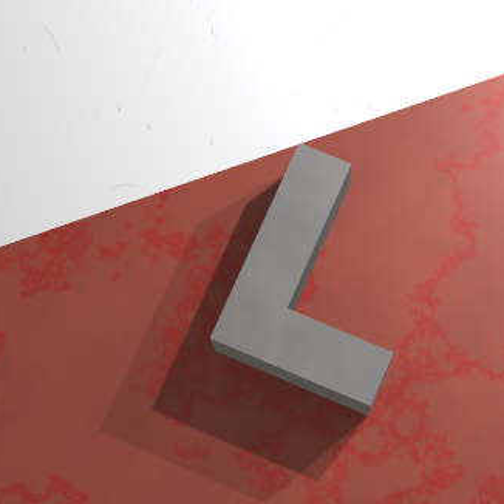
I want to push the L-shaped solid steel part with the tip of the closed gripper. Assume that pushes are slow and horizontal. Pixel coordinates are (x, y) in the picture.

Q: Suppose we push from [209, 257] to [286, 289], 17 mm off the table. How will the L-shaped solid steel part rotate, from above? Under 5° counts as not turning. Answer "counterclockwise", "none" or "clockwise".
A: none
